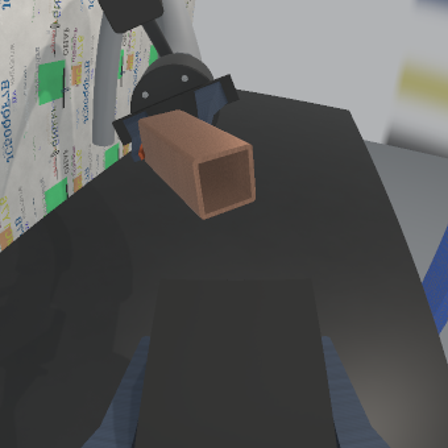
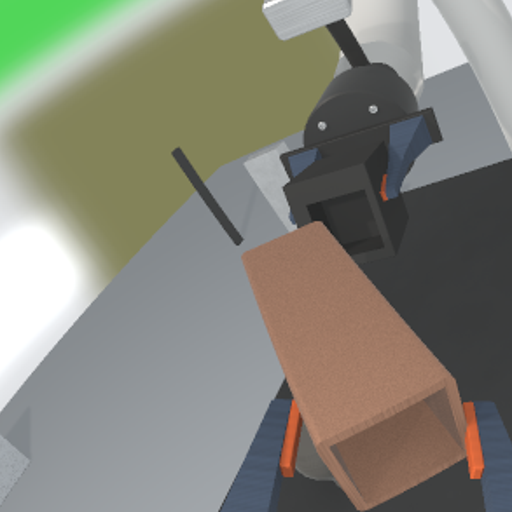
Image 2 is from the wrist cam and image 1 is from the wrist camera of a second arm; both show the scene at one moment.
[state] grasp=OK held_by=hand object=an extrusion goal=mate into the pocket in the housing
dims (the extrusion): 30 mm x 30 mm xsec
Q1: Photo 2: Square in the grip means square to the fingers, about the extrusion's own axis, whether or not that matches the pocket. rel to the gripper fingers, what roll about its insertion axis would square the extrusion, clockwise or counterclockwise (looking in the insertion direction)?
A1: clockwise
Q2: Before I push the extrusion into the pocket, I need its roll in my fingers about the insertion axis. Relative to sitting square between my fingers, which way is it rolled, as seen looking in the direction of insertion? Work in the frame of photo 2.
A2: Counterclockwise
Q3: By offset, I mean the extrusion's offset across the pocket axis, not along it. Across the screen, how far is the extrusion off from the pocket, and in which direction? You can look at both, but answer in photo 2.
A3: 1.1 mm to the left
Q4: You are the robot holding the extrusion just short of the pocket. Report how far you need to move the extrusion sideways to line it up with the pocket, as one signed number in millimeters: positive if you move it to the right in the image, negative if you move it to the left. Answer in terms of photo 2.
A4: +1.1 mm
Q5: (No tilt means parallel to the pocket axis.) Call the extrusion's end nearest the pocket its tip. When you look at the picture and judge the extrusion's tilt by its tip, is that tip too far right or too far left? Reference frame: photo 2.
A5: The tip is too far left.
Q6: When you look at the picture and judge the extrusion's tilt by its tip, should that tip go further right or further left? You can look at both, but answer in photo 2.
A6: The tip should go further right.
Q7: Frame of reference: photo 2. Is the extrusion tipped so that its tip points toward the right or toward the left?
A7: Its tip points toward the left.
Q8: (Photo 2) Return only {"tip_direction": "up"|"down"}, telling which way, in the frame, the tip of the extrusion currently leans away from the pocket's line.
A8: {"tip_direction": "up"}
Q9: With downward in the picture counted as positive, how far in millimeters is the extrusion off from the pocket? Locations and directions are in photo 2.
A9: -8.9 mm
